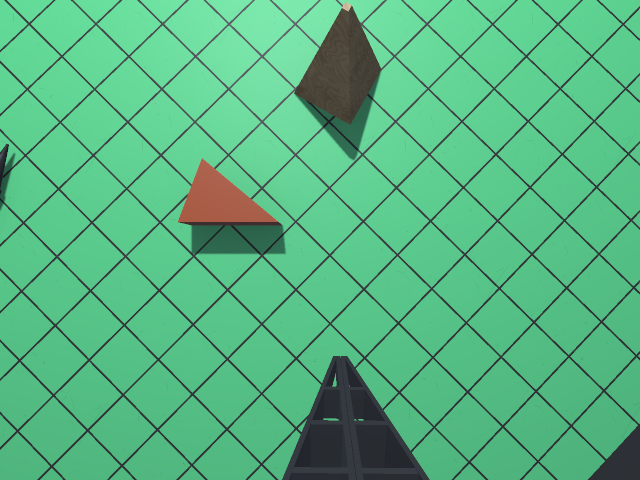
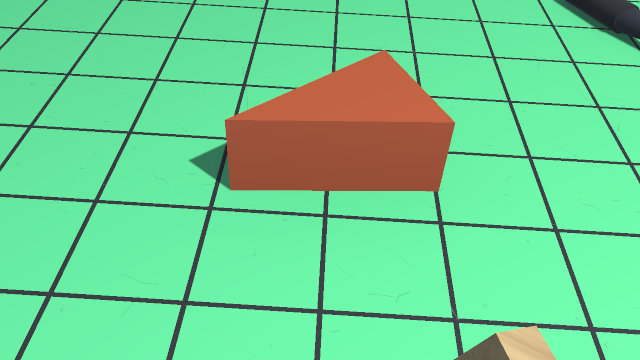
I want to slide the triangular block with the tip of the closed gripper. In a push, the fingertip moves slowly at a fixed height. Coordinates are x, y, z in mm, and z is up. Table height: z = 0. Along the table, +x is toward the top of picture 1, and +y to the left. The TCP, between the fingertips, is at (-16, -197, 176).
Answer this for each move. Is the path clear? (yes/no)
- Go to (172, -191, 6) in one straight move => no
